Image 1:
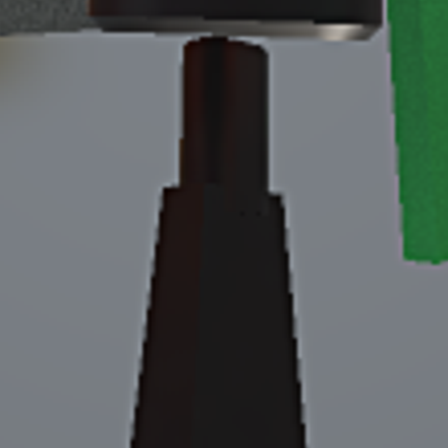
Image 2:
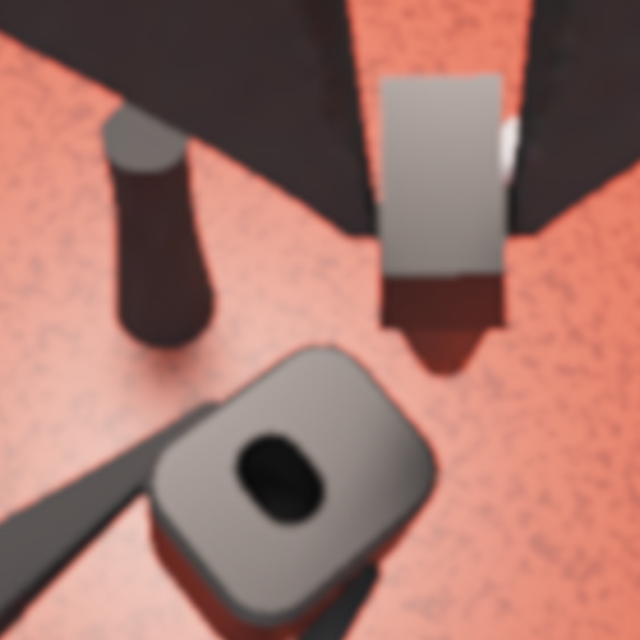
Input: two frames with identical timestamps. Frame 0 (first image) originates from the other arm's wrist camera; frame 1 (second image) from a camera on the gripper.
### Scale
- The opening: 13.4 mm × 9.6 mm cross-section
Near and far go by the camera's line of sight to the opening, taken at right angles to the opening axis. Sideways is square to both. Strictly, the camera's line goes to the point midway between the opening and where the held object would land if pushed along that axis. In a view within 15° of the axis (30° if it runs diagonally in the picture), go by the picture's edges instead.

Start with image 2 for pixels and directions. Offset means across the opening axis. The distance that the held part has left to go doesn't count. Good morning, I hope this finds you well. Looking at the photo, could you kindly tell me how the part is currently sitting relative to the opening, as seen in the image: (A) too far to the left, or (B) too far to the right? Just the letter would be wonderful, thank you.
B
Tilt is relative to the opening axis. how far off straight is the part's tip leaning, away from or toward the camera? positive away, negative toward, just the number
+13.6°
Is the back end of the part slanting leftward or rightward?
It slants leftward.
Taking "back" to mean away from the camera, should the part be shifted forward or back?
forward
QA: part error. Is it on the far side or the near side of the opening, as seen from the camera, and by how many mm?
Far side, 26.8 mm
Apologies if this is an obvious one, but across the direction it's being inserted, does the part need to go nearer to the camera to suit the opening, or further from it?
nearer
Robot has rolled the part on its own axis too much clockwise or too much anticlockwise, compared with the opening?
clockwise
